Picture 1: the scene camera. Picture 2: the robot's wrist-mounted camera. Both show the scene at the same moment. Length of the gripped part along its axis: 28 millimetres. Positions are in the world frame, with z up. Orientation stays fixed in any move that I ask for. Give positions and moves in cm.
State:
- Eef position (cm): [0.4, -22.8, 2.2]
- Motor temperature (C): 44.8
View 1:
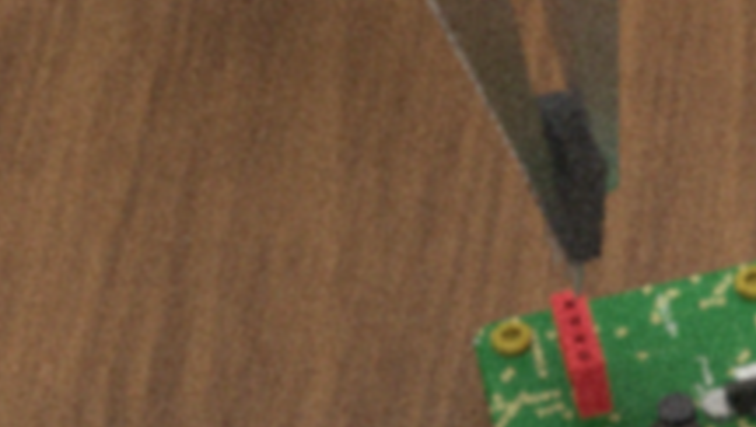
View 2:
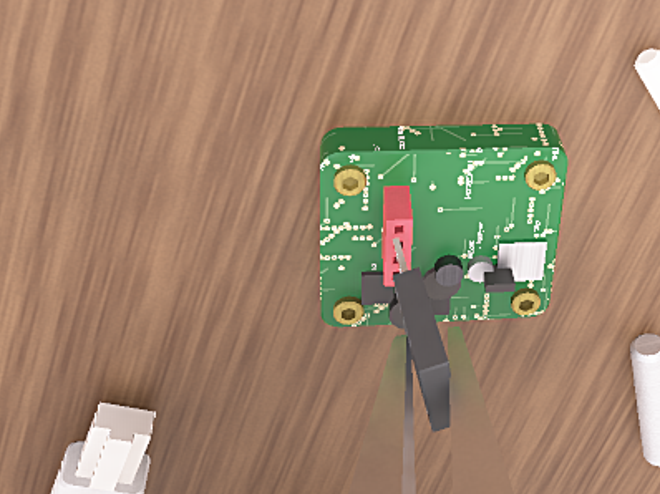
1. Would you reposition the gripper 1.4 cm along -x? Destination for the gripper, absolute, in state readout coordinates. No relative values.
[-1.0, -22.8, 2.2]
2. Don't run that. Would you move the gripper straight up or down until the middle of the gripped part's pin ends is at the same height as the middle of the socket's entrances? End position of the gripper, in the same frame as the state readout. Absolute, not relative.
[0.4, -22.8, 1.4]
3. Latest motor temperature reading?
44.8 C
